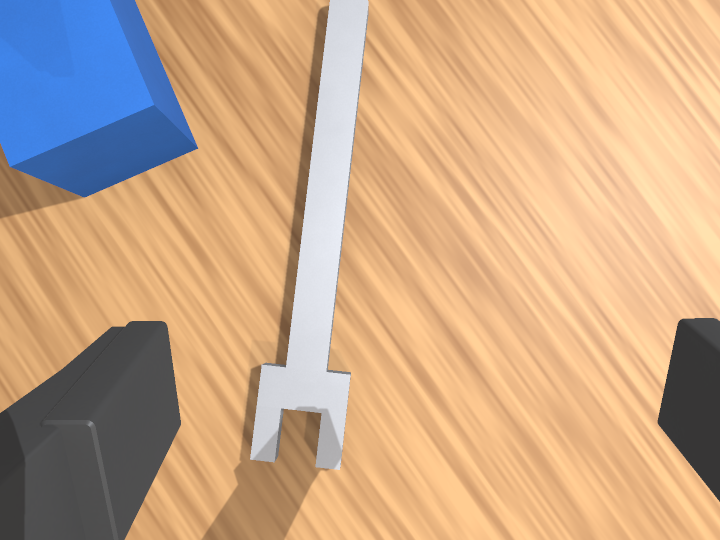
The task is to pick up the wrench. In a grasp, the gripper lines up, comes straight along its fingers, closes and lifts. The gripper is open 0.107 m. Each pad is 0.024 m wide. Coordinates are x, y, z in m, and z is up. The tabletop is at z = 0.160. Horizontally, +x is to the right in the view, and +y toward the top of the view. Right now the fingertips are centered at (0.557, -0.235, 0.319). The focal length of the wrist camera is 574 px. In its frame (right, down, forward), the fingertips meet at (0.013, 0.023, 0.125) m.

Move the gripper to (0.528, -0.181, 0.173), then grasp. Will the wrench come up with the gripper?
Yes
